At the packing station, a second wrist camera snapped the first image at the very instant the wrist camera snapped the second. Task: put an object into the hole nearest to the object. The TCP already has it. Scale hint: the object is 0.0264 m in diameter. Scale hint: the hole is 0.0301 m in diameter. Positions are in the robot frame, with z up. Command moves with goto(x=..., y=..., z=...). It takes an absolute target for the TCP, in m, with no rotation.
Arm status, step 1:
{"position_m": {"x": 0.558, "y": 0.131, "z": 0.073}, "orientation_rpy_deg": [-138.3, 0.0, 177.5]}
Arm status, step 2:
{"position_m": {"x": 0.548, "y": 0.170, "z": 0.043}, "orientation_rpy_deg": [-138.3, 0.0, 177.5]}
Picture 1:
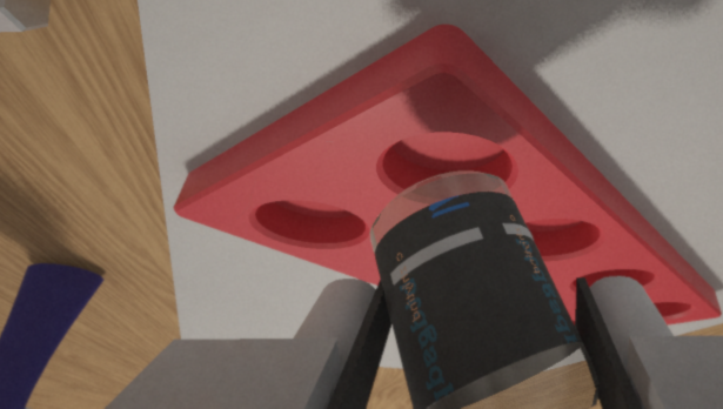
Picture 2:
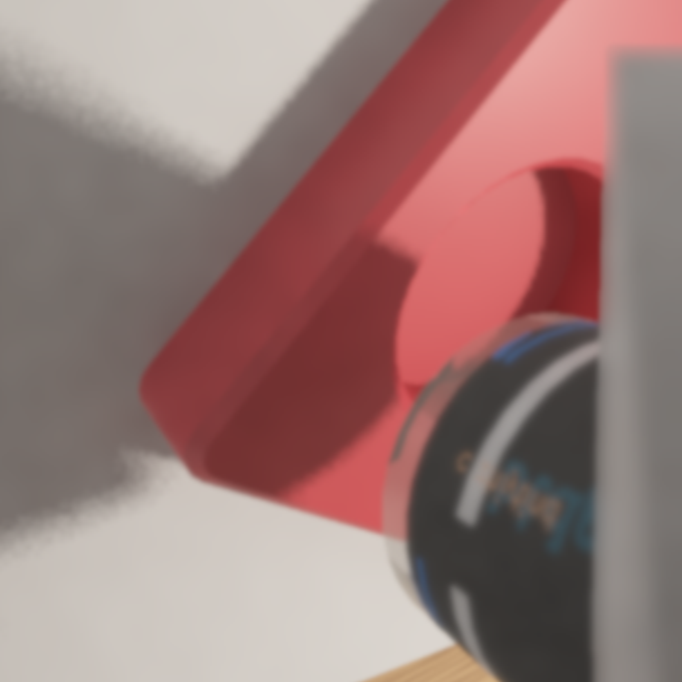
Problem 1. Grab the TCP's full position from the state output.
{"x": 0.548, "y": 0.170, "z": 0.043}

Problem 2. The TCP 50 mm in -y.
goto(x=0.548, y=0.120, z=0.043)

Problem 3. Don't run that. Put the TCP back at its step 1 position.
goto(x=0.558, y=0.131, z=0.073)

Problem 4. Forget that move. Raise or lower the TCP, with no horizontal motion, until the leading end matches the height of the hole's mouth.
goto(x=0.548, y=0.170, z=0.027)
